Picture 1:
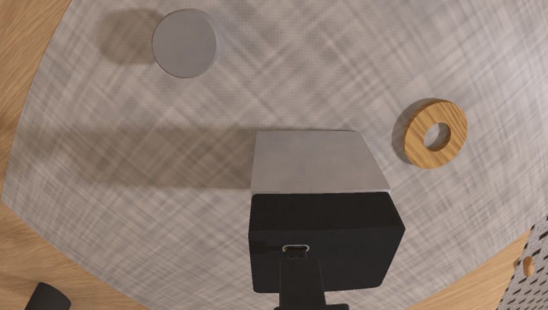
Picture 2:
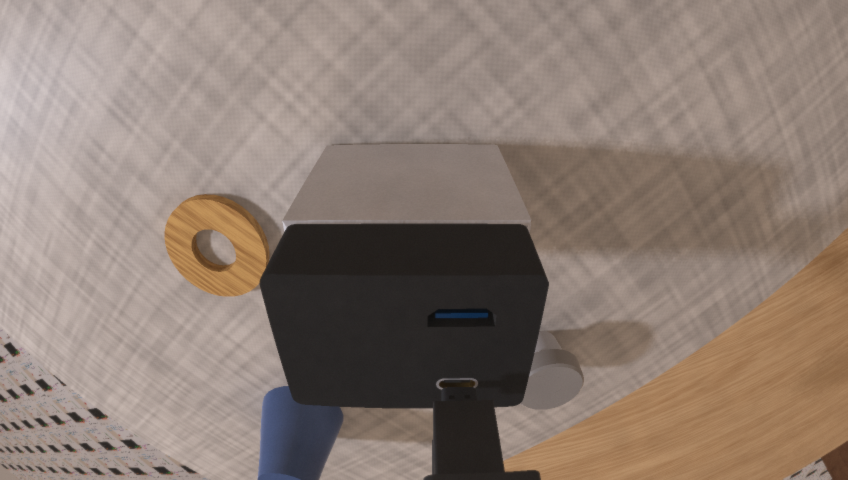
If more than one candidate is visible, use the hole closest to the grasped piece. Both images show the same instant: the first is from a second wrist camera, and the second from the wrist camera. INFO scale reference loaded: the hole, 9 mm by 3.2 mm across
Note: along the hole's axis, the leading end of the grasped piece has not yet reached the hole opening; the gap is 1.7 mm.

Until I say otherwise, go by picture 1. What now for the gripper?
It's lined up and straight, so guide it straight in.
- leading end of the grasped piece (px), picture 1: x=295, y=251
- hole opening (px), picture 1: x=295, y=248
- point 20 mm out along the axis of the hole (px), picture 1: x=298, y=293
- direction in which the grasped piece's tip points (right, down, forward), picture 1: [0.00, -0.51, 0.86]
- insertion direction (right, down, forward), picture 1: [0.00, -0.51, 0.86]
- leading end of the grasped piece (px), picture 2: x=458, y=389
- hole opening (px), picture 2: x=457, y=384
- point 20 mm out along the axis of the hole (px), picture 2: x=461, y=453
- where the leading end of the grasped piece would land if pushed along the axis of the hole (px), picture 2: x=458, y=384
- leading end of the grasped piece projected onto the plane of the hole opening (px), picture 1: x=295, y=248
